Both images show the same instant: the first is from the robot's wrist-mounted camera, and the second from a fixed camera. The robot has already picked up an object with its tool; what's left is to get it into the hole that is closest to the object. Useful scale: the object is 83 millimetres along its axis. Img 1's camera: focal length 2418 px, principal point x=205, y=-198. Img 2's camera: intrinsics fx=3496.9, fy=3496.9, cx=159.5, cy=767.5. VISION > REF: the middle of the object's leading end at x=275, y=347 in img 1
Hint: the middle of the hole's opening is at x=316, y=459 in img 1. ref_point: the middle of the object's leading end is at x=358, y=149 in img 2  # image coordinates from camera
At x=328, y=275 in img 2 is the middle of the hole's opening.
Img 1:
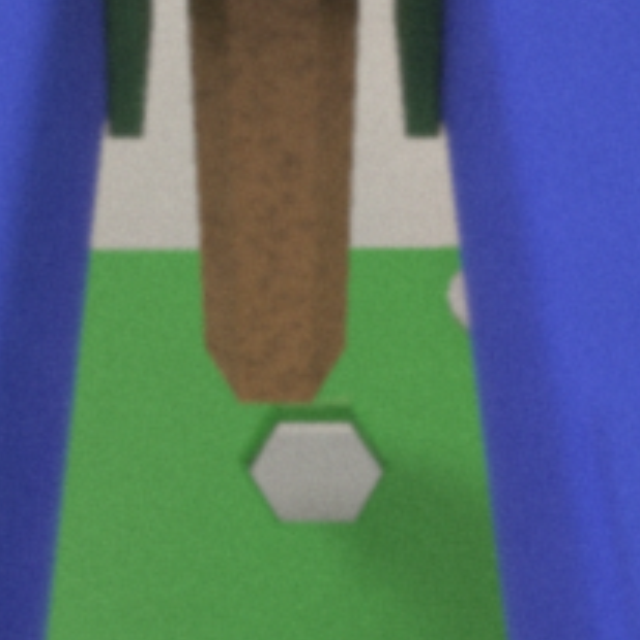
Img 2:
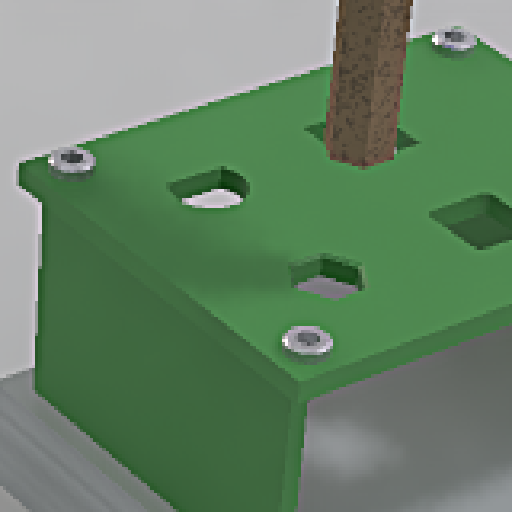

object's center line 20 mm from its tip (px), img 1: x=274, y=204
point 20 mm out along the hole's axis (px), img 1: x=319, y=338
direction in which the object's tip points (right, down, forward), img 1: [0.02, 0.65, 0.76]
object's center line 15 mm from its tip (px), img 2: x=369, y=51
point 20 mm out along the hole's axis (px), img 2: x=342, y=149
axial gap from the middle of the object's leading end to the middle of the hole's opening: 1.9 cm
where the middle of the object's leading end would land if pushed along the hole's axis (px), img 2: x=345, y=268
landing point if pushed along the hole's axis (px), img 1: x=275, y=462

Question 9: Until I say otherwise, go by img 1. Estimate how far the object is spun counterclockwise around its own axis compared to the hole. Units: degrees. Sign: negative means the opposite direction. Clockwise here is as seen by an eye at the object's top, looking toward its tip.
-1

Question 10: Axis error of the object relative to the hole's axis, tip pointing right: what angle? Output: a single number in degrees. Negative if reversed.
0

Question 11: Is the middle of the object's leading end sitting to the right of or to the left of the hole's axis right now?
left

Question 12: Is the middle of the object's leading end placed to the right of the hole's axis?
no

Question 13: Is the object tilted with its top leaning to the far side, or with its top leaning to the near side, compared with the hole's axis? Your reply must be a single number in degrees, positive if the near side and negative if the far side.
0

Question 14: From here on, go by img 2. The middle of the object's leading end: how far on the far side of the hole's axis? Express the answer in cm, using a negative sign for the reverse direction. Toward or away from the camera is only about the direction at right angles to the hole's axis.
0.2

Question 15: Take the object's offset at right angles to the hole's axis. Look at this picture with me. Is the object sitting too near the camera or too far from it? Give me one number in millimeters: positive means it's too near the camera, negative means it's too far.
-2 mm

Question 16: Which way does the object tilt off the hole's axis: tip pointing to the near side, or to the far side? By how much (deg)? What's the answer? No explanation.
0 degrees
